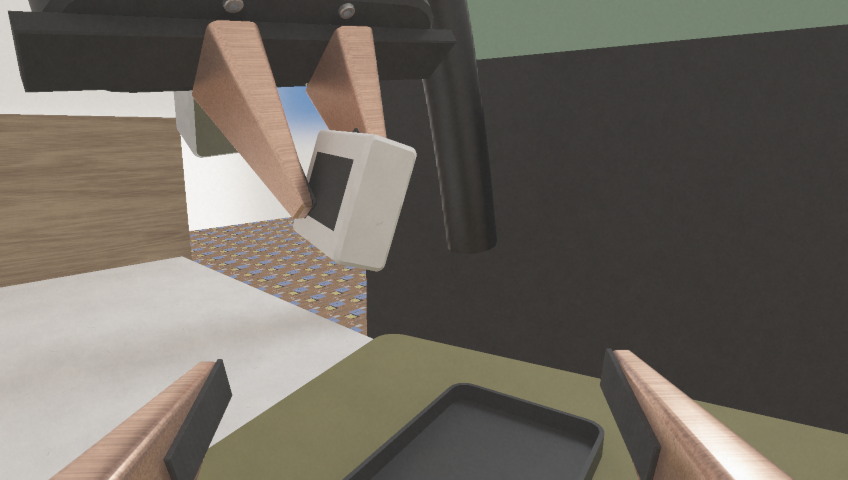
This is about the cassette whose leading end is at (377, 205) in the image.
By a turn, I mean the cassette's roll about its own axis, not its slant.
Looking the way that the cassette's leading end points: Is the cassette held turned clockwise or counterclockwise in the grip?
Counterclockwise
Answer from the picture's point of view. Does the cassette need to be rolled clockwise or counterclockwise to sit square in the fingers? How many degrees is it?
Counterclockwise, 23°
